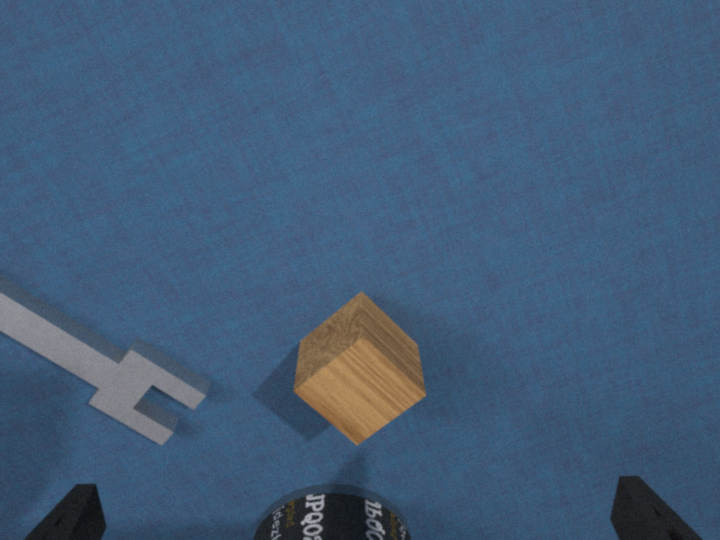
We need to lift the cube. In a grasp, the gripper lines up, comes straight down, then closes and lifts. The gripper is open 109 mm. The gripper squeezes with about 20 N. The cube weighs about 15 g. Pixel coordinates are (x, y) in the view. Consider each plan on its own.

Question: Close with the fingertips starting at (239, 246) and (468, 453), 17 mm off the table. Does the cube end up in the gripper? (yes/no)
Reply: yes

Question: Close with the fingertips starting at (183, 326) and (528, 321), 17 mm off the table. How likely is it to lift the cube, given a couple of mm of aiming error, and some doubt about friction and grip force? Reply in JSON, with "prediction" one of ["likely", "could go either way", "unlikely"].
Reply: {"prediction": "unlikely"}

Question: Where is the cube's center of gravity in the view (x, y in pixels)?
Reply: (359, 366)

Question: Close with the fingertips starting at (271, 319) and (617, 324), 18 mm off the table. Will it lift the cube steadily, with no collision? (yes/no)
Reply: no

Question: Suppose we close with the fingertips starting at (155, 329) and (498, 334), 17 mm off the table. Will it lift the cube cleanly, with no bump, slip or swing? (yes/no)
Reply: no

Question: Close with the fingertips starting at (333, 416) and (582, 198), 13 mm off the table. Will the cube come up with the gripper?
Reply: Yes.
